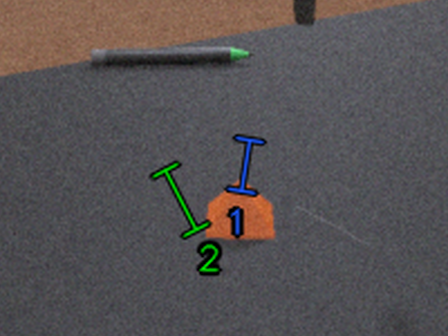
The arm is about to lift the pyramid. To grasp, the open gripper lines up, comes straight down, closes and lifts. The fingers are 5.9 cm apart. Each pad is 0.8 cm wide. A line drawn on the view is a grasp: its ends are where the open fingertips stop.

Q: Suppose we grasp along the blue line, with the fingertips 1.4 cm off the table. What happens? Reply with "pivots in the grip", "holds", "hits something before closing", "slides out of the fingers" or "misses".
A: hits something before closing
